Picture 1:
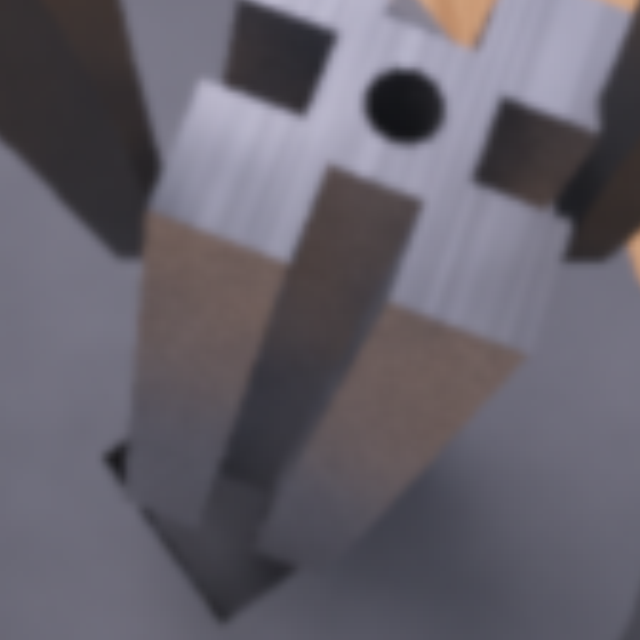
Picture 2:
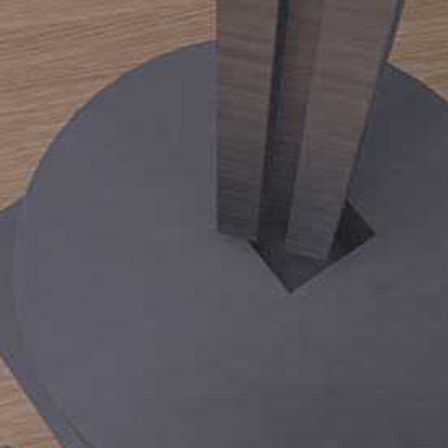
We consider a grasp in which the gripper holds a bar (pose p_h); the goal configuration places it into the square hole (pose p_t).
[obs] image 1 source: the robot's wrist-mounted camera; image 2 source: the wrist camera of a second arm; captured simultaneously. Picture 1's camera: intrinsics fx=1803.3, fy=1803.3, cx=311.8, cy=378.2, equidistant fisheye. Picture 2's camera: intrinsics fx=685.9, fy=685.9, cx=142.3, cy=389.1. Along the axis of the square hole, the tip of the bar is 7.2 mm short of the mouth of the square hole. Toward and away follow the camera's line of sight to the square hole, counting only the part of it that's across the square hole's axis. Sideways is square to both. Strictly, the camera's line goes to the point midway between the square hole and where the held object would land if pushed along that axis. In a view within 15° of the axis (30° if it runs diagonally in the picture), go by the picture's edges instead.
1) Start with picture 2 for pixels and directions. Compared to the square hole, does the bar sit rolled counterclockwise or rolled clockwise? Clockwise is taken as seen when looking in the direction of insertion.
Counterclockwise
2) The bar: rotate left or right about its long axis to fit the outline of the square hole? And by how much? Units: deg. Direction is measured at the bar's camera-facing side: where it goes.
33.8 deg left
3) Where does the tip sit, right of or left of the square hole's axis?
Left
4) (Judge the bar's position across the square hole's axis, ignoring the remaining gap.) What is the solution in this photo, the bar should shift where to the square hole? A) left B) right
B
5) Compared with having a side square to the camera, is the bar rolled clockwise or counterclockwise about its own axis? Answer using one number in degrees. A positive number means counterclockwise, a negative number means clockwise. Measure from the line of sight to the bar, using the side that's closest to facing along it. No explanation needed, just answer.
-10.2
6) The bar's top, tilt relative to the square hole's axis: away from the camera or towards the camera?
Away
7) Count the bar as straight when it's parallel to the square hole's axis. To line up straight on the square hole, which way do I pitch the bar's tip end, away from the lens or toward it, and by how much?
Away from the lens, 5.7°
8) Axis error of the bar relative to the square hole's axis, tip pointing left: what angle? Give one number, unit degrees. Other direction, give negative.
-7.5
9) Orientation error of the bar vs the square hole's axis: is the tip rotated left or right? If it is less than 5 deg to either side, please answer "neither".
Right
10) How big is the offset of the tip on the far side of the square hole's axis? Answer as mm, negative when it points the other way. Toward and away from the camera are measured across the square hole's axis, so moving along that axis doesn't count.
0.6
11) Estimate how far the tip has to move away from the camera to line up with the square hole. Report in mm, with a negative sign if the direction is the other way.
-0.6
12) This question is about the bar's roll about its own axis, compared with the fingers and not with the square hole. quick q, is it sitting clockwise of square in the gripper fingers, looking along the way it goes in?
yes
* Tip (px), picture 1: (259, 441)
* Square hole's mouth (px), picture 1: (245, 479)
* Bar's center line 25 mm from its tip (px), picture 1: (276, 402)
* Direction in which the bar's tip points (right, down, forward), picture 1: [-0.12, 0.24, 0.97]
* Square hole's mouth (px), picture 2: (299, 222)
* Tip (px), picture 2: (287, 201)
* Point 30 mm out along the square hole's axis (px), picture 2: (325, 163)
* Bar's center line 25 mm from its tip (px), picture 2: (297, 136)
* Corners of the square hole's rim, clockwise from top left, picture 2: (223, 211), (308, 154), (376, 234), (289, 293)
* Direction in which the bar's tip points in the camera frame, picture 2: [0.10, 0.37, 0.92]
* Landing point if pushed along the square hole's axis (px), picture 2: (282, 214)
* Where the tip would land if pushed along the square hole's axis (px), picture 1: (262, 447)
